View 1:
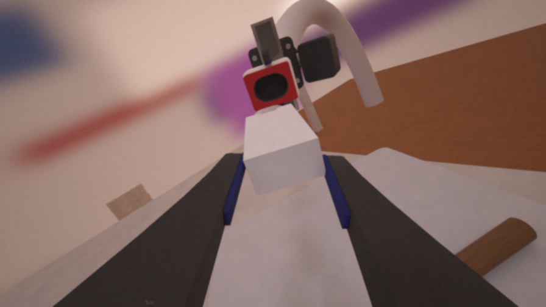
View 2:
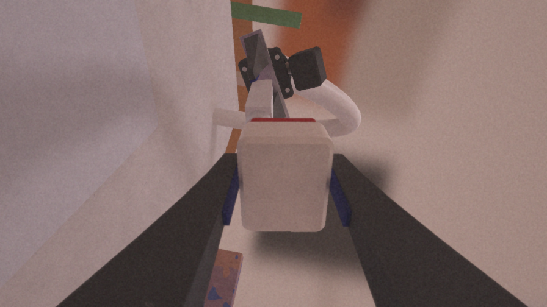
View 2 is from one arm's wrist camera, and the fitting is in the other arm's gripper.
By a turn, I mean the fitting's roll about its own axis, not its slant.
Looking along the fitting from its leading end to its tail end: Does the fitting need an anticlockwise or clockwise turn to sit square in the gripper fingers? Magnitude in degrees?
17° anticlockwise
